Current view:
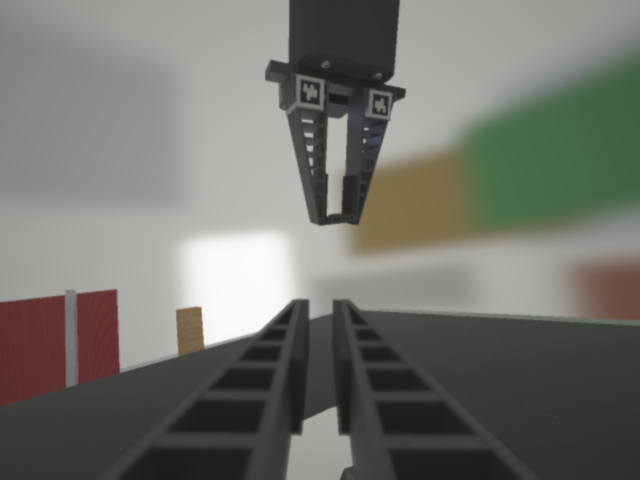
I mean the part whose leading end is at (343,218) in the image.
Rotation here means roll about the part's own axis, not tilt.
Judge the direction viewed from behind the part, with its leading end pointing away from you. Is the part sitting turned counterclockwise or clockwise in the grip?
Clockwise
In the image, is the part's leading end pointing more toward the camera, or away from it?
Toward
